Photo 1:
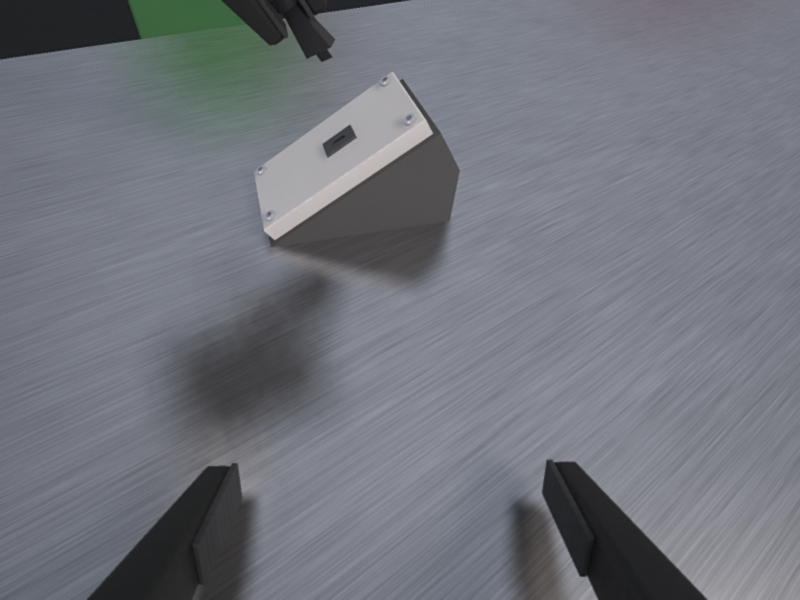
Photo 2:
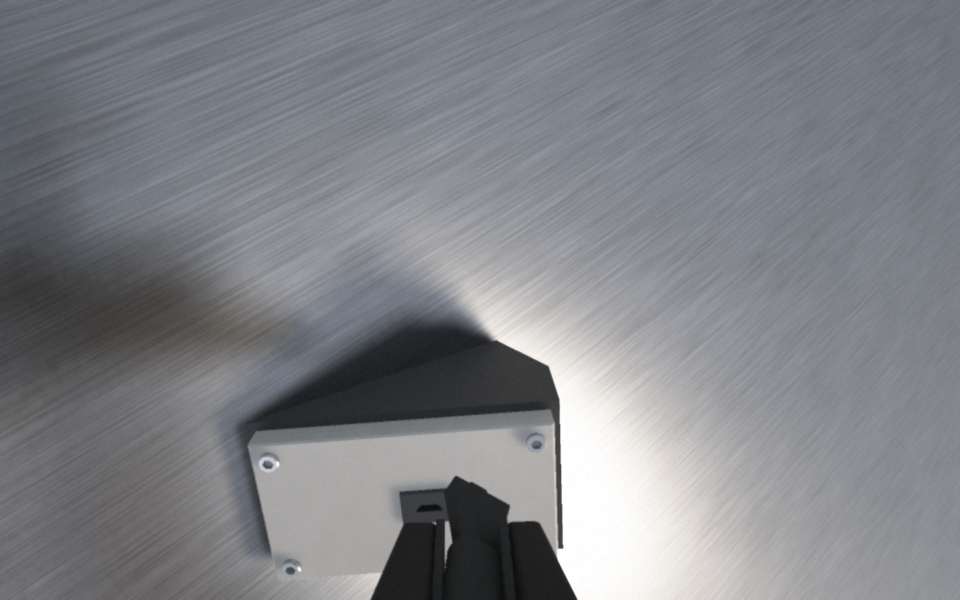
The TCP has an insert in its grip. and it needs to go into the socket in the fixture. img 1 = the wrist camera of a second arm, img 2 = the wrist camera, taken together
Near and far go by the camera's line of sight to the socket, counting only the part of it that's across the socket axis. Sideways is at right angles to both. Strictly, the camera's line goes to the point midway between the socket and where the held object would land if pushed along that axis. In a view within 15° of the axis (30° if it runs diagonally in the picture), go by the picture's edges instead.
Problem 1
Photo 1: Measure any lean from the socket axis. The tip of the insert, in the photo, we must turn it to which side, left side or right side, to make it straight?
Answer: left

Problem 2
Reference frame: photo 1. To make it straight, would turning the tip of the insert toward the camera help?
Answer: No

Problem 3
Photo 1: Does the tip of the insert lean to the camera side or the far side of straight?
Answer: It leans to the camera side, by 4°.

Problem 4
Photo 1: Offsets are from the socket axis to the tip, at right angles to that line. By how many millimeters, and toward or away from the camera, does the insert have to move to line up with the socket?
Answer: 21 mm toward the camera.

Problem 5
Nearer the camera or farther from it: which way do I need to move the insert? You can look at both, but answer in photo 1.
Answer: Nearer the camera.

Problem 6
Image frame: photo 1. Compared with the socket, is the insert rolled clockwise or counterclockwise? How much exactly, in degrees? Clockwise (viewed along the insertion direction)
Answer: 35 degrees clockwise

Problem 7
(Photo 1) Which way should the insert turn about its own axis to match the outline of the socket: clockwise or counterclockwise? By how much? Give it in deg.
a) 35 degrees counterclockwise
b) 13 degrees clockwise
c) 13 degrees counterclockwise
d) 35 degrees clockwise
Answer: a
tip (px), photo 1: [327, 58]
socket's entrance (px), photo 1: [338, 139]
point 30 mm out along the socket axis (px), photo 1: [298, 86]
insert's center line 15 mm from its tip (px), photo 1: [305, 28]
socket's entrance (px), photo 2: [429, 508]
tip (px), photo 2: [477, 488]
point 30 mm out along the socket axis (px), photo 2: [422, 587]
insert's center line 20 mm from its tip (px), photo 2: [475, 540]
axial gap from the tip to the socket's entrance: 22 mm
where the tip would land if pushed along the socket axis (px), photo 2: [475, 438]
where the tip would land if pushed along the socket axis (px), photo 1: [353, 98]
